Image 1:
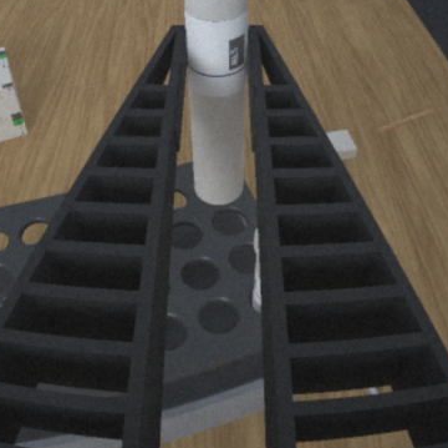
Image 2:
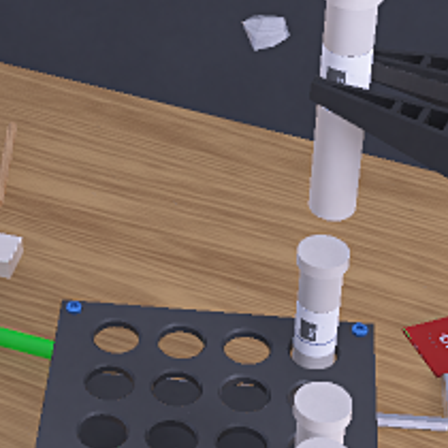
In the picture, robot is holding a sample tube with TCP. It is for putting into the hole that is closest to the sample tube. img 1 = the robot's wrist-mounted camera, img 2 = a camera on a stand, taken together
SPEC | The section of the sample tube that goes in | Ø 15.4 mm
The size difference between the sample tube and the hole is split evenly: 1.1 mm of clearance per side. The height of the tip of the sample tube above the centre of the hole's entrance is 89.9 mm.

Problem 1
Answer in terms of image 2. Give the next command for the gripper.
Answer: It's lined up and straight, so guide it straight in.
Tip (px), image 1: [218, 188]
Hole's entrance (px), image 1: [219, 315]
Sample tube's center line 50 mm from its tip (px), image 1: [217, 60]
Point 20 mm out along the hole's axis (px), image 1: [218, 294]
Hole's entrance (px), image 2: [313, 398]
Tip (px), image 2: [331, 207]
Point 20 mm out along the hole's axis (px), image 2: [317, 359]
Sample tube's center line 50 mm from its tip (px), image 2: [344, 85]
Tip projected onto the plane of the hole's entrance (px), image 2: [312, 397]
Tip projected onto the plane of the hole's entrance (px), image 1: [220, 314]
